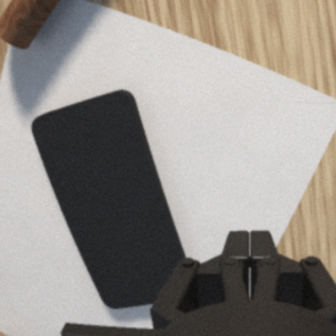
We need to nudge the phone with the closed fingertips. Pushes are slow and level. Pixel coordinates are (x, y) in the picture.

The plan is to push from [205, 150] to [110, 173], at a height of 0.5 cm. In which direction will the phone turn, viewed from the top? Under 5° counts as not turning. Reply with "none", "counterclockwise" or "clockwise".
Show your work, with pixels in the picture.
In the picture, it goes mostly left.
The center of mass is at [114, 211].
The push's line passes above the center of mass.
Pushing left, above the center of mass, turns it counterclockwise.
Answer: counterclockwise
